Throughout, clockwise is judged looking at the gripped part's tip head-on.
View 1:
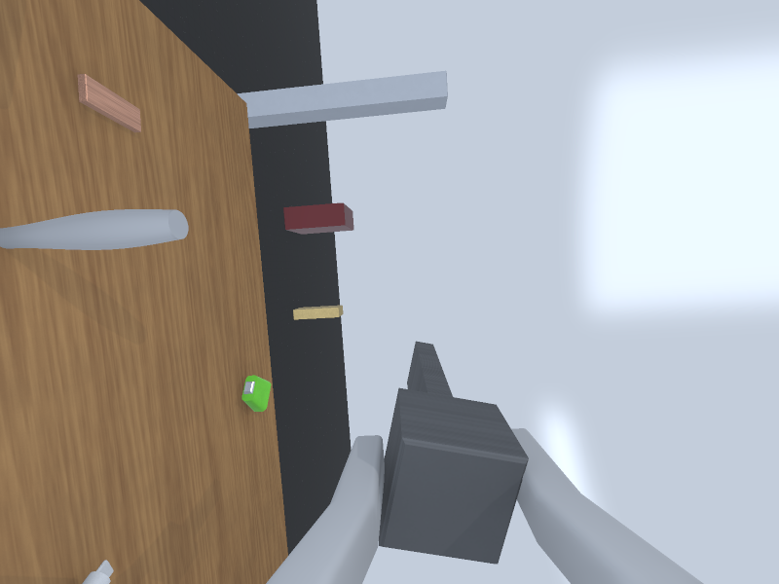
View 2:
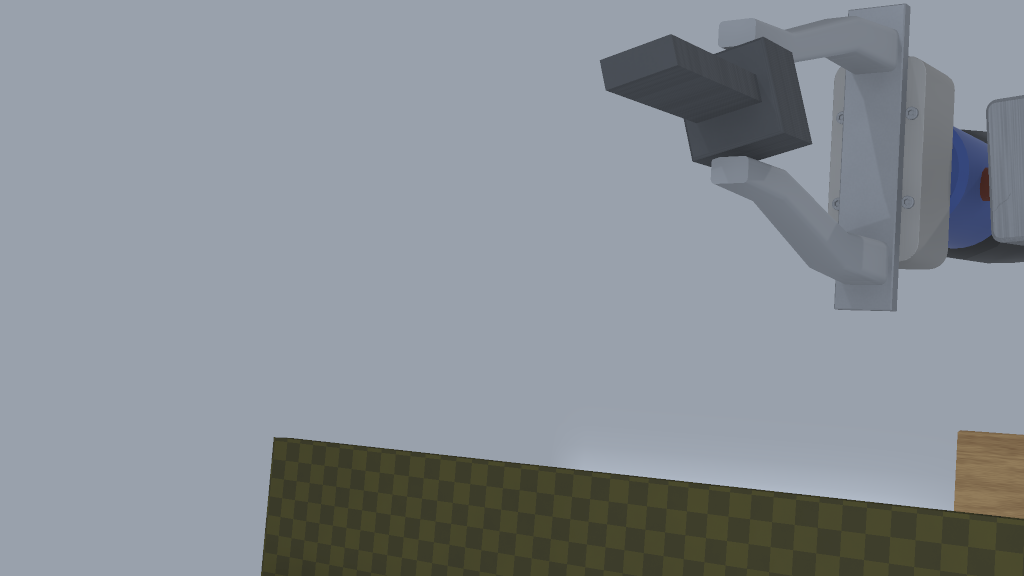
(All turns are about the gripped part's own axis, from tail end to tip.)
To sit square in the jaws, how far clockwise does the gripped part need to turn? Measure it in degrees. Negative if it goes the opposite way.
15
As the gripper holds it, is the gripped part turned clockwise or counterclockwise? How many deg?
Counterclockwise, 15°
